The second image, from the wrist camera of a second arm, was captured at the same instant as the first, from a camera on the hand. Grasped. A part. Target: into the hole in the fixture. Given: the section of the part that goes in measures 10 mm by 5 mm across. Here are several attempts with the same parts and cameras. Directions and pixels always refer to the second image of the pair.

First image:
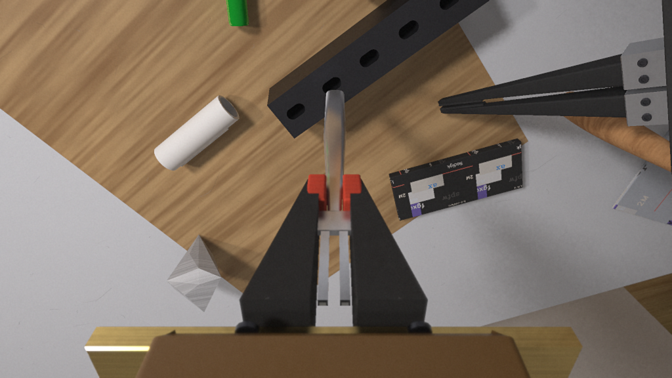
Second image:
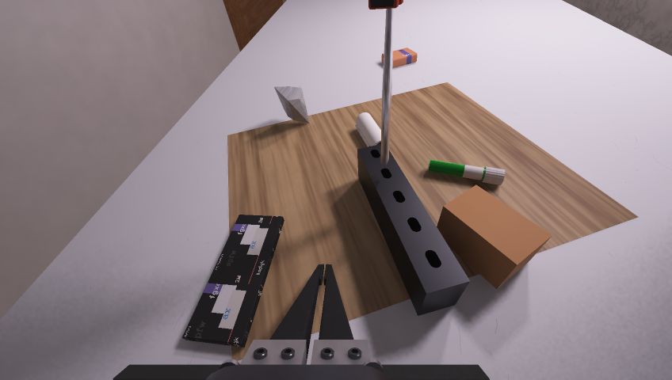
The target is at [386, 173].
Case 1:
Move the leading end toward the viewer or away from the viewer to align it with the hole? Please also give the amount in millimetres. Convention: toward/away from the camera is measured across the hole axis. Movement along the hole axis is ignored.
away, 0.7 mm
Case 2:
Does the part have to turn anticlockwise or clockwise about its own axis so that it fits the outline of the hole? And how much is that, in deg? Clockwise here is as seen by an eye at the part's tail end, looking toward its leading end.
anticlockwise, 35°
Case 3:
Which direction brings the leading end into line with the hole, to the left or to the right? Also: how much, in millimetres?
right, 1.5 mm
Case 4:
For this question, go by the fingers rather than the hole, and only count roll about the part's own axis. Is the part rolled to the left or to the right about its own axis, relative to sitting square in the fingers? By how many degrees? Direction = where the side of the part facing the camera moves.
0°

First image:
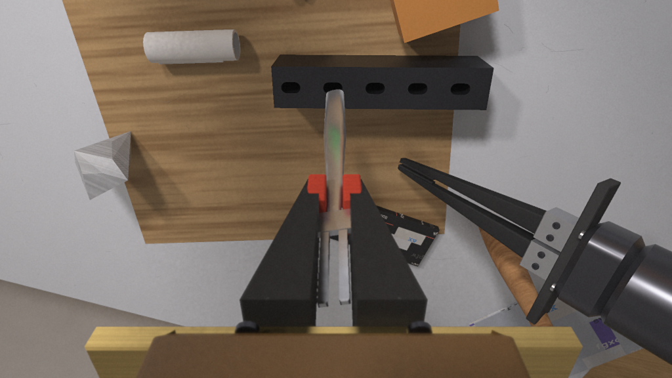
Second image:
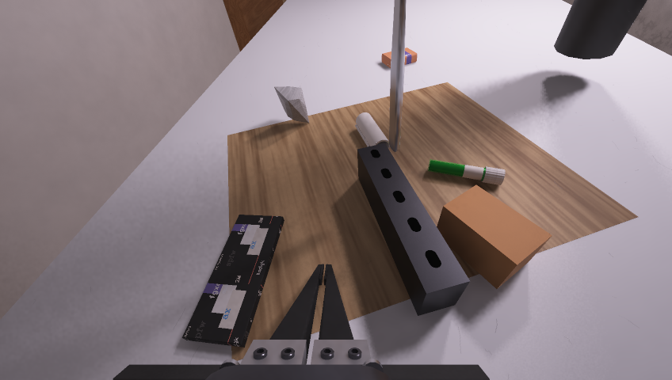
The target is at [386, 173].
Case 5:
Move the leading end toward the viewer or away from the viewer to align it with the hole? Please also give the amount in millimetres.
away, 0.3 mm
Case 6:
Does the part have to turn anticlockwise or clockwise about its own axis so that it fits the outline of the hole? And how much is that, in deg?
clockwise, 10°
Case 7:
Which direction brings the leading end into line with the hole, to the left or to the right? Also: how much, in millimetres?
left, 4.7 mm
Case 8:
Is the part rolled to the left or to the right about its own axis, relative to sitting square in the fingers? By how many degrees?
right, 10°

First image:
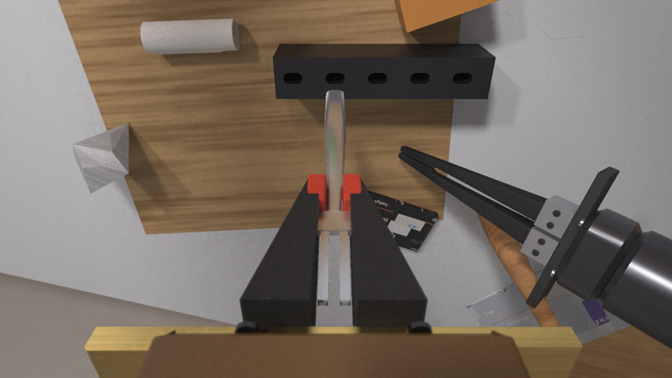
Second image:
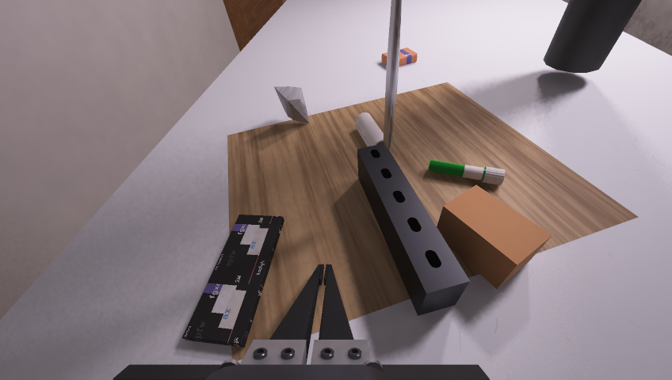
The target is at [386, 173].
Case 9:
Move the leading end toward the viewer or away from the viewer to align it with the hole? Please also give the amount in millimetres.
0.0 mm
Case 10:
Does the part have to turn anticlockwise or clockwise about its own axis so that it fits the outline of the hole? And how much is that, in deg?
0°
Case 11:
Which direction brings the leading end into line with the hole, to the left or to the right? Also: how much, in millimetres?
0.0 mm
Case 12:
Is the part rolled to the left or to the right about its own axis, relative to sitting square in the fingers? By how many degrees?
0°

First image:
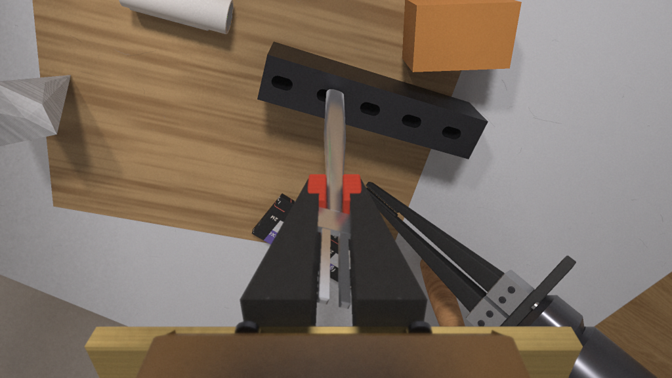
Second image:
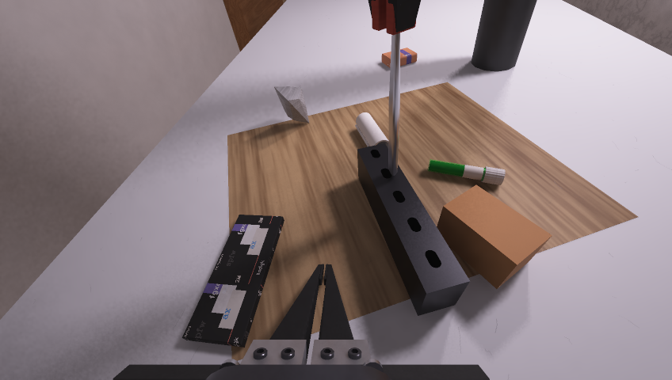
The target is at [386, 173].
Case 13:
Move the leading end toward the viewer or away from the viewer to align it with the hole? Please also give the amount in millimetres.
away, 1.6 mm
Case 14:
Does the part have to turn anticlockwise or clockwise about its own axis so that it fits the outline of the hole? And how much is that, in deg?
clockwise, 1°
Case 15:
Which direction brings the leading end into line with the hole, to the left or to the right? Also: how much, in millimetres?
left, 5.1 mm
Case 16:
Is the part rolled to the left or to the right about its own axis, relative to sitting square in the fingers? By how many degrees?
left, 16°

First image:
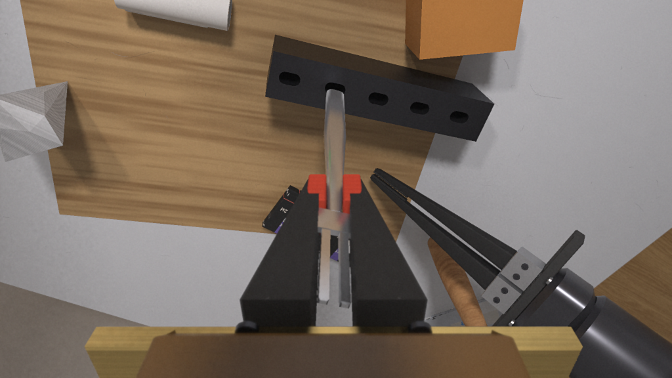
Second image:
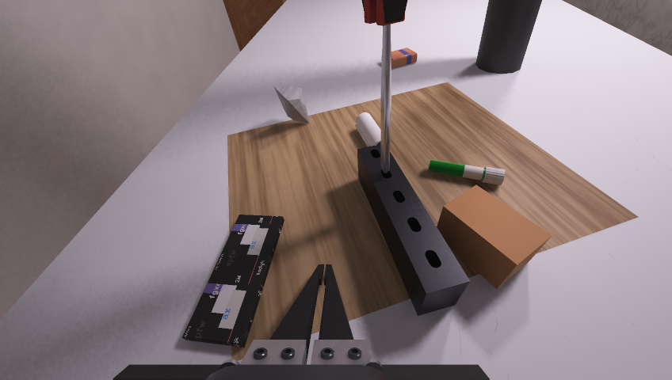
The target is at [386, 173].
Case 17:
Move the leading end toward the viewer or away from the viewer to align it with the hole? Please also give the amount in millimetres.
away, 0.4 mm
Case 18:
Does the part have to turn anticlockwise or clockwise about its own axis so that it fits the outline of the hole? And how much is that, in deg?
clockwise, 1°
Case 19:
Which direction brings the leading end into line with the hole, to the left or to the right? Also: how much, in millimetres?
right, 0.9 mm
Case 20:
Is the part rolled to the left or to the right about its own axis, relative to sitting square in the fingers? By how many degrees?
left, 14°

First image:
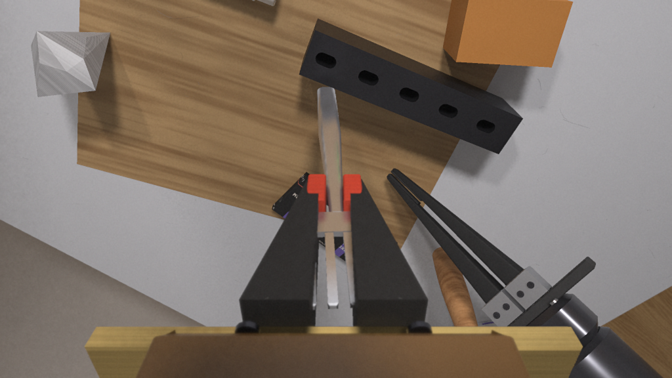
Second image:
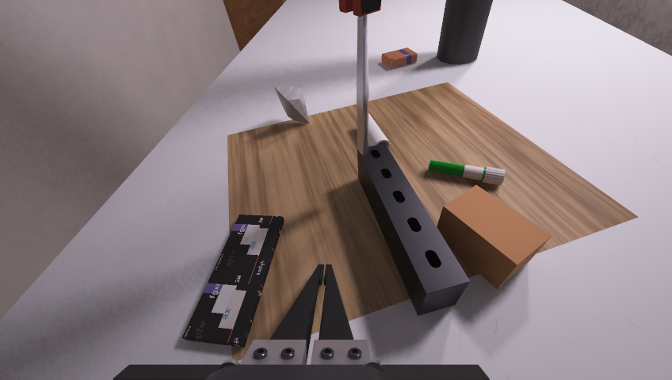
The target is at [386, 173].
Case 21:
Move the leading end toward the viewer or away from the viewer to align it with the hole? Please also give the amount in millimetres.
toward, 15.3 mm
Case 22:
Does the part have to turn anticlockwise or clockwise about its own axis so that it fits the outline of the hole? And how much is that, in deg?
clockwise, 22°
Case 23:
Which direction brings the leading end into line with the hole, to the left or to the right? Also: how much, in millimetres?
right, 19.0 mm
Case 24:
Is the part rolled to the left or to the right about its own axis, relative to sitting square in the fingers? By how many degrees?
0°
